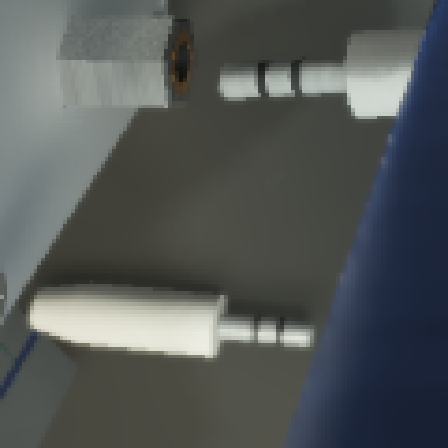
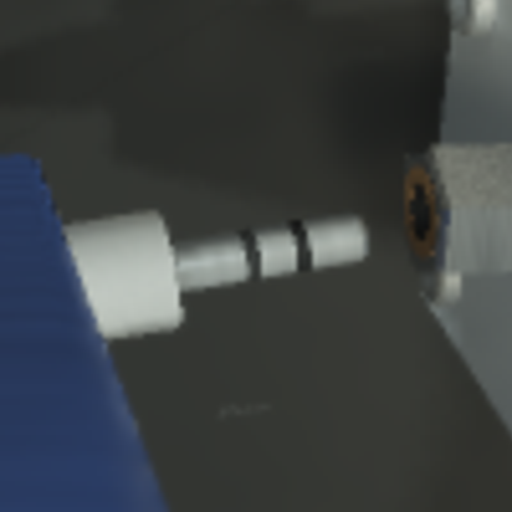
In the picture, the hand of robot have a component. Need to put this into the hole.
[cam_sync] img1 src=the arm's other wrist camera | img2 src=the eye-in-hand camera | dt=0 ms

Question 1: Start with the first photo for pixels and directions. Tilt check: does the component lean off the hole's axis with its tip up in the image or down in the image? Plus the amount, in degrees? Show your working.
Tip at (222, 81)
10 mm back along its center line: (318, 76)
If it were straight, that would be at (321, 83)
The difference has a component of 7.2 px up in the image
At about 10.31 px/mm, that's 7.2 / 10.31 = 0.7 mm
Its rear end leans asin(0.7 / 10) = 4° that way, so its tip points down in the image
Answer: down, 4 deg
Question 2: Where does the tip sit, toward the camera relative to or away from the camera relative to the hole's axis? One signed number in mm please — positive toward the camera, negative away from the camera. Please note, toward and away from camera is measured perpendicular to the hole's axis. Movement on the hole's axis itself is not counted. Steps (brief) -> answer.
The first photo: tip at (222, 81), hole at (182, 62)
The second photo: tip at (362, 235), hole at (420, 211)
Let g be the gap along the axis, d the offset away from the first photo's camera, and s the offset downward in the first photo
s ≈ 1.8 mm
In the first photo it looks 4.0 mm out along the axis: 0.95 g + 0.31 d = 4.0
In the second photo it looks 1.5 mm across the axis (down is positive): -0.86 d - 0.52 s = 1.5
Solving: g = 5.1 mm, d = -2.8 mm
Answer: 2.8
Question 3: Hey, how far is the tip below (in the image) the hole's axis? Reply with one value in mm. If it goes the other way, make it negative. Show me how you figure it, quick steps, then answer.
Tip at (222, 81), hole at (182, 62)
Gap along the axis ≈ 5.1 mm
Pushed straight in, it lands at (172, 80)
Its miss has a component of 18.2 px down in the image
Scale that way ≈ 9.98 px/mm
Offset = 18.2 / 9.98 = 1.8 mm
Answer: 1.8
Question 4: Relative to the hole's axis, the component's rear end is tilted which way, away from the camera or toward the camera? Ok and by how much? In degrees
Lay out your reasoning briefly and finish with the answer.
Tip at (222, 81)
10 mm back along its center line: (318, 76)
If it were straight, that would be at (321, 83)
The difference has a component of 2.2 px toward the camera
At about 1.96 px/mm, that's 2.2 / 1.96 = 1.1 mm
Its rear end leans asin(1.1 / 10) = 6° that way, so its tip points away from the camera
Answer: toward, 6 deg
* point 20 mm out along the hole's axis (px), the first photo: (374, 66)
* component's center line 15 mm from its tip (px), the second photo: (151, 271)
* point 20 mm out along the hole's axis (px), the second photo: (142, 221)
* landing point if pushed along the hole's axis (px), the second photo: (436, 232)
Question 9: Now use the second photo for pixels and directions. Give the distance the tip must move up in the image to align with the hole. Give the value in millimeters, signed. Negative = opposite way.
1.5
